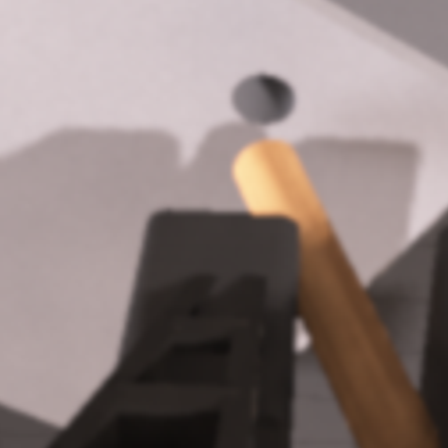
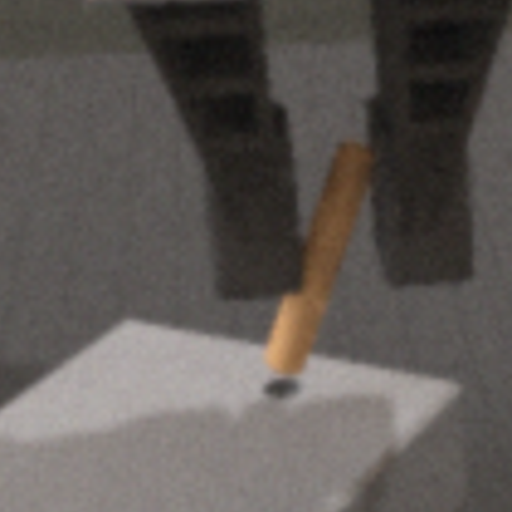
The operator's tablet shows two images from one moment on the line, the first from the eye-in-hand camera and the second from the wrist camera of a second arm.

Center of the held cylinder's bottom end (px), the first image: [261, 157]
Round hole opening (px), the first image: [263, 99]
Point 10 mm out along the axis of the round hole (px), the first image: [256, 184]
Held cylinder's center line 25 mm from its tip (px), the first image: [381, 406]
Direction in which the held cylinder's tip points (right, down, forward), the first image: [-0.38, -0.60, 0.71]
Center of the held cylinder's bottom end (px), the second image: [282, 368]
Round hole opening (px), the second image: [283, 388]
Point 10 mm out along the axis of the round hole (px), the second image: [276, 316]
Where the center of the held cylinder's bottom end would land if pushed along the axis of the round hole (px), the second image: [285, 397]
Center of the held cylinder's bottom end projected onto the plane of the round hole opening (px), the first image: [264, 124]

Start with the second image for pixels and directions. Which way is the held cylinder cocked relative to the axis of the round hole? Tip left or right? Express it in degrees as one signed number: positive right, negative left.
-22

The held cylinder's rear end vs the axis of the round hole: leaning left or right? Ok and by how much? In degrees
Right, 22°

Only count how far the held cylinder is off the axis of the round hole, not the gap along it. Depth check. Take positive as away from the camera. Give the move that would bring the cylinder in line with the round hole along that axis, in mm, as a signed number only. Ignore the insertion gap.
+2.7

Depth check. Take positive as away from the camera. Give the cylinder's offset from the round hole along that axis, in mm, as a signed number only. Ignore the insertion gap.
-2.7

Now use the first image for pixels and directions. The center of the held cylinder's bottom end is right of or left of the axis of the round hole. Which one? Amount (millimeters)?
Right, 0.2 mm
